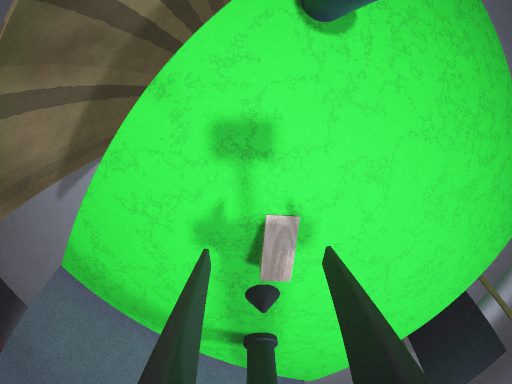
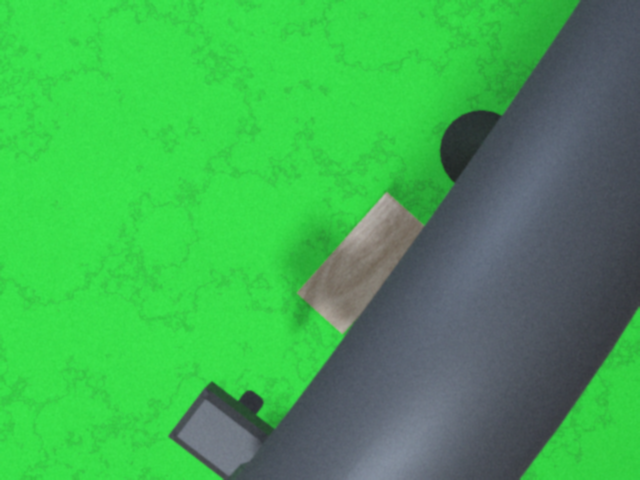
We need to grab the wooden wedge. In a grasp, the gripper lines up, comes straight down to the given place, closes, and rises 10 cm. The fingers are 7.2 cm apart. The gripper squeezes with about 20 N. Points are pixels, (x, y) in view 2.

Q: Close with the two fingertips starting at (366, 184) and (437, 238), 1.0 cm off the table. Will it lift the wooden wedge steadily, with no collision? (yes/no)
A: yes
